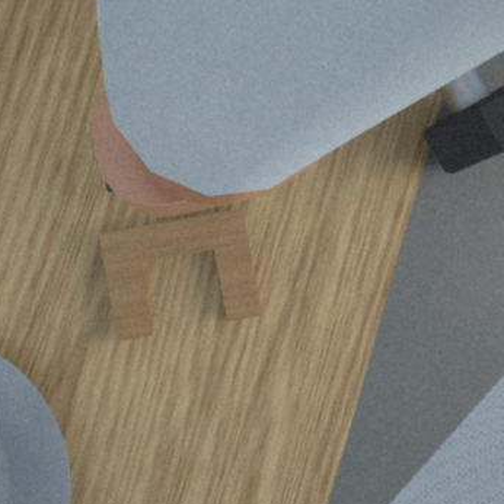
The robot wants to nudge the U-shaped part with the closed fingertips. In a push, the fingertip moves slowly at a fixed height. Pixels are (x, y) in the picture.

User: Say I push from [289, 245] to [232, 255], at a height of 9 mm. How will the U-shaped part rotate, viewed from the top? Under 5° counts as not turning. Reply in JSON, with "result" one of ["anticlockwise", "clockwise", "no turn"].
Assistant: {"result": "no turn"}
